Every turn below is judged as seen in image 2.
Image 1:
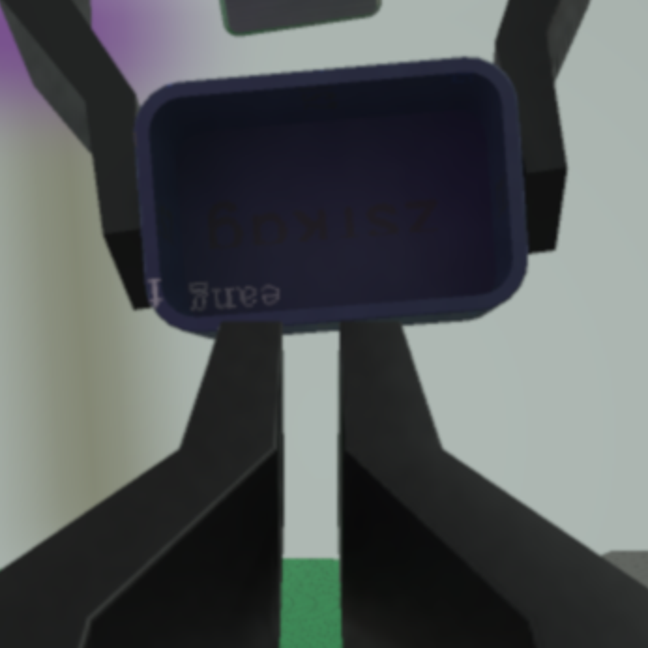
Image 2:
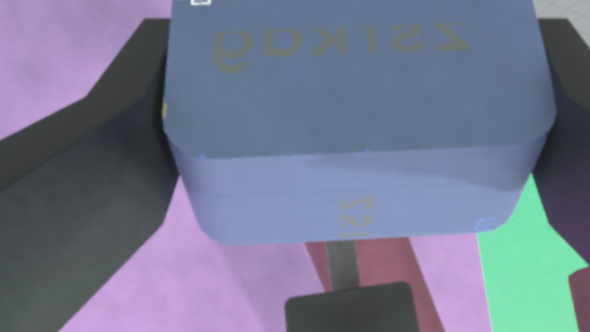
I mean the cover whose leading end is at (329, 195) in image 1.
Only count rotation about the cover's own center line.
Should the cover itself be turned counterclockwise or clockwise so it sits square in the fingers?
clockwise
